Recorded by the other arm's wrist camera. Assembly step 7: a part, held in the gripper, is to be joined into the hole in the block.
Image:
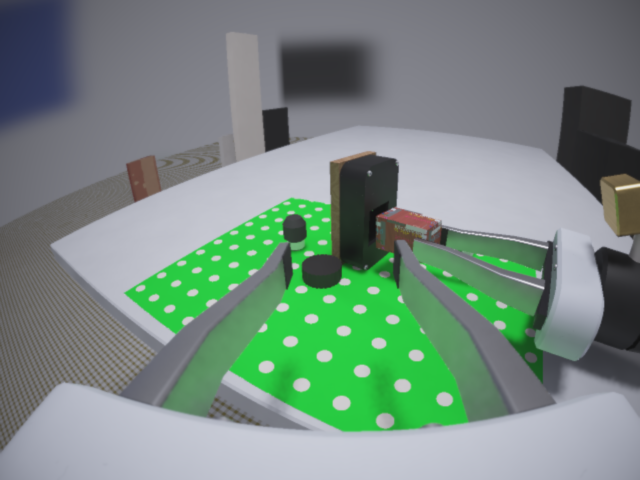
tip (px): (385, 226)
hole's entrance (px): (378, 223)
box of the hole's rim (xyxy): [369, 203, 387, 244]
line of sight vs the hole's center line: 63 deg
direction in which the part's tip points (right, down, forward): [-0.69, -0.26, 0.67]
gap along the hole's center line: 8 mm
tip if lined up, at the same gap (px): (386, 225)
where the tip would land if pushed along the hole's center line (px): (377, 224)
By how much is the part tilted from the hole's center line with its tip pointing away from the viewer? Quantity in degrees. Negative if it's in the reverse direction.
6
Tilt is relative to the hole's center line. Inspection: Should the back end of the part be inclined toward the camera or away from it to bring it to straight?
The back end should be inclined 6° away from the camera.
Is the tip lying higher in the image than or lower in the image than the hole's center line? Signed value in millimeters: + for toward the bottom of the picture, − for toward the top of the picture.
1
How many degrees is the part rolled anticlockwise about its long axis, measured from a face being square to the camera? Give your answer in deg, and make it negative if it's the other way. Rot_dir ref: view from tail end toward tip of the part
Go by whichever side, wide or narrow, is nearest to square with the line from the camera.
27
